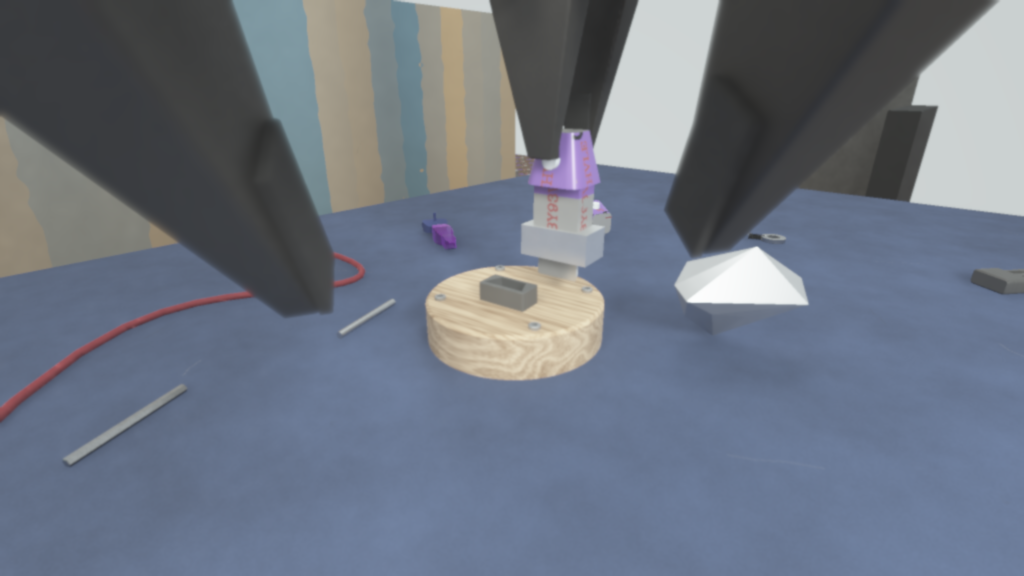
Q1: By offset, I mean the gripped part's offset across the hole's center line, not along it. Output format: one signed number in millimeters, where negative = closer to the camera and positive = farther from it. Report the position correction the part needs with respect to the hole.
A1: -13
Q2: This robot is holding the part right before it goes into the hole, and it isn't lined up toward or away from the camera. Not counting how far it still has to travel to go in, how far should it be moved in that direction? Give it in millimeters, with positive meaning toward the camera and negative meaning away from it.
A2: +13 mm
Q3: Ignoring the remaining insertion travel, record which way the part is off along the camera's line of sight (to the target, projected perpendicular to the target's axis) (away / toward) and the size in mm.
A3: Away, 13 mm
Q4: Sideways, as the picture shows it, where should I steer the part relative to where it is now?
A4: Further left
